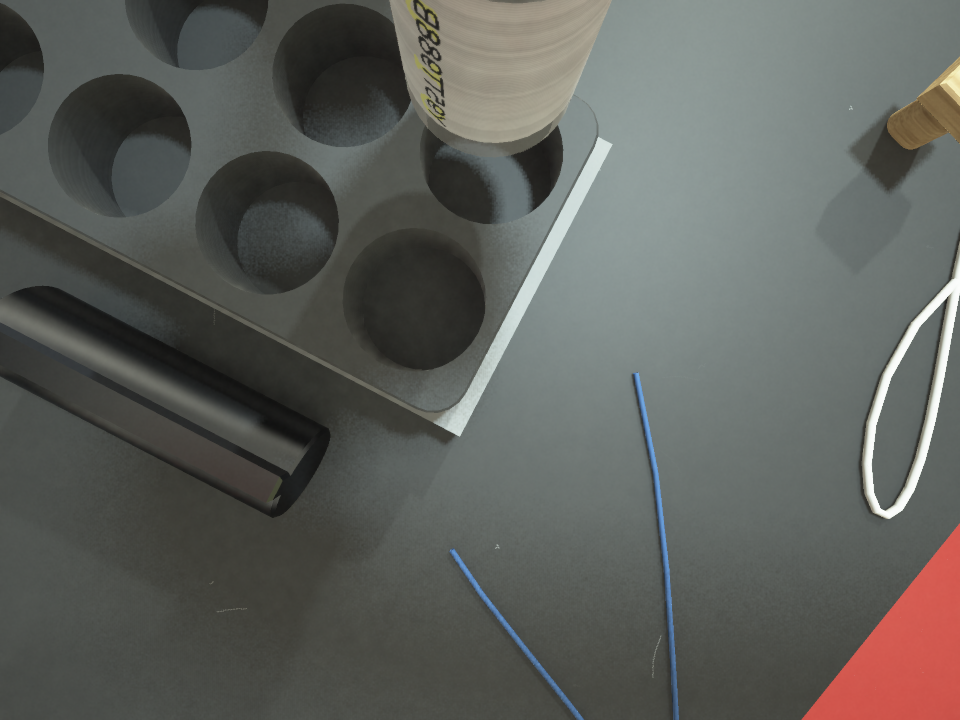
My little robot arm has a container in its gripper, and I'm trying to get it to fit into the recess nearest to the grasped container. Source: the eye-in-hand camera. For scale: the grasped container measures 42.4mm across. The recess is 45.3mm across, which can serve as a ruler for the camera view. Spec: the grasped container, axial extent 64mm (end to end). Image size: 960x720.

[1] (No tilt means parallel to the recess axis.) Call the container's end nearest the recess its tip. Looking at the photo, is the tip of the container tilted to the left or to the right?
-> To the left.

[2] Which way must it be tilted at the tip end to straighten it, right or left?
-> right

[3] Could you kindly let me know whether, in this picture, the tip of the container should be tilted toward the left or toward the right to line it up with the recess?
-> The tip should be tilted toward the right.

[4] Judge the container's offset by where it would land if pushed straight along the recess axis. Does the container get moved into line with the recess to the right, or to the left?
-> right

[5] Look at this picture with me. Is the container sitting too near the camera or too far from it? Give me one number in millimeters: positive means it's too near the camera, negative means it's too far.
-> -6.6 mm

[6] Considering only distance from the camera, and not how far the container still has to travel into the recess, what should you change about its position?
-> Move it closer to the camera
